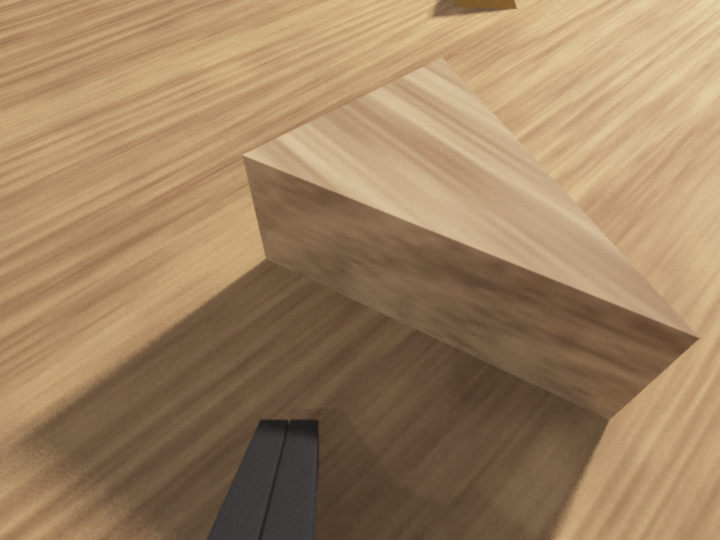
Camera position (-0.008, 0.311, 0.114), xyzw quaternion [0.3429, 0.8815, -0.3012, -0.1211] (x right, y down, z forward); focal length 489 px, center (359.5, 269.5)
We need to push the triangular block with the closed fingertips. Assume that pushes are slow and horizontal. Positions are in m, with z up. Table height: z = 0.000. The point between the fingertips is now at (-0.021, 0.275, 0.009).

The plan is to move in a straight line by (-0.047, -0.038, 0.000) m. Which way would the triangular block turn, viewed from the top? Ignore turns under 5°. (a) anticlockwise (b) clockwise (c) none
b

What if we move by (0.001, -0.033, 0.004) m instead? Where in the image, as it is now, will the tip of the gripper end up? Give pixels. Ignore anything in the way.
(200, 333)
